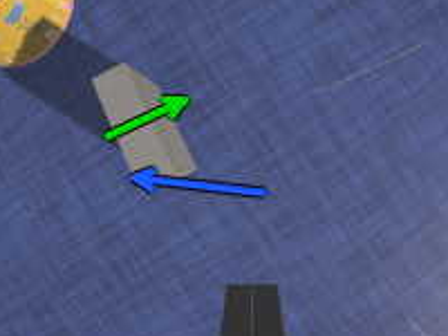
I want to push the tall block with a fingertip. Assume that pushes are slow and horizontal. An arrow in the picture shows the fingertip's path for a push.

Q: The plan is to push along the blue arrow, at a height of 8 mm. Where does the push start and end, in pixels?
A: From [262, 192] to [134, 177]

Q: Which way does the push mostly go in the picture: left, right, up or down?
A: left

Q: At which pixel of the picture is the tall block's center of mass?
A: [150, 130]

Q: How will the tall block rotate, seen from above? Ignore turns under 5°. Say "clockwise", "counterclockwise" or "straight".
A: clockwise
